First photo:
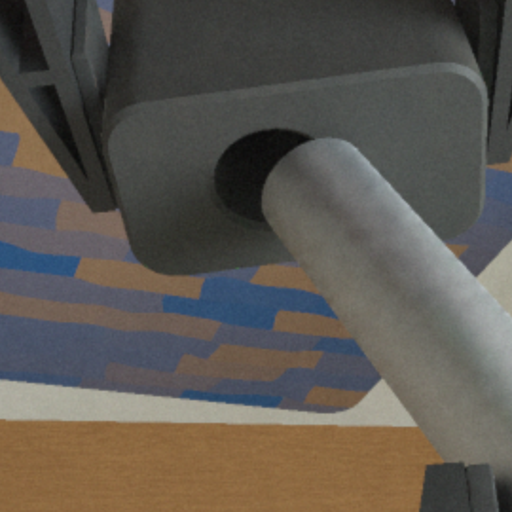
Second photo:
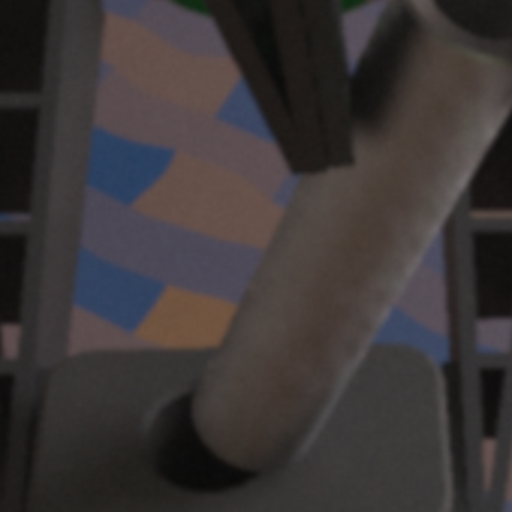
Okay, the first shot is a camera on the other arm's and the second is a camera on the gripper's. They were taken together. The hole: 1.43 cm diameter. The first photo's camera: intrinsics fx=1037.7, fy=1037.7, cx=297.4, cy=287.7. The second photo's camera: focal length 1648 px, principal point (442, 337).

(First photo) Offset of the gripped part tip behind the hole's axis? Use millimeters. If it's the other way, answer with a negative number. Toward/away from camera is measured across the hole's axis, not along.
-0.2
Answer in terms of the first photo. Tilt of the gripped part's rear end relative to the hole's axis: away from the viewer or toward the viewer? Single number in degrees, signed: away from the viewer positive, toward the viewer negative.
0
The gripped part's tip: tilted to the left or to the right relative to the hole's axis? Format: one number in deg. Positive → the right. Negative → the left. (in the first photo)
-21
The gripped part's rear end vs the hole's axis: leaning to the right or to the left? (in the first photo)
Right
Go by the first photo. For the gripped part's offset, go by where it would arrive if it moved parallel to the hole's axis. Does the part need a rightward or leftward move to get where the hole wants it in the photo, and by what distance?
Leftward, 4.9 mm
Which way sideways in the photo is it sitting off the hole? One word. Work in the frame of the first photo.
right
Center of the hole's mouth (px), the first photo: (272, 181)
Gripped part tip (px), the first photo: (314, 188)
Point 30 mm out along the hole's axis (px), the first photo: (292, 363)
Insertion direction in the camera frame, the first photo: [-0.09, -0.69, 0.72]
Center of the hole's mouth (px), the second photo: (210, 434)
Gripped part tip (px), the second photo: (253, 418)
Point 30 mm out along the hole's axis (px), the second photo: (188, 254)
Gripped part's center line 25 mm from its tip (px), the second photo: (329, 276)
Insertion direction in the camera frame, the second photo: [-0.04, 0.63, 0.78]
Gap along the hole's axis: 2.6 mm
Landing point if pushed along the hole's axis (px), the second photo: (254, 432)
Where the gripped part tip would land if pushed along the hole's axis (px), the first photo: (311, 175)
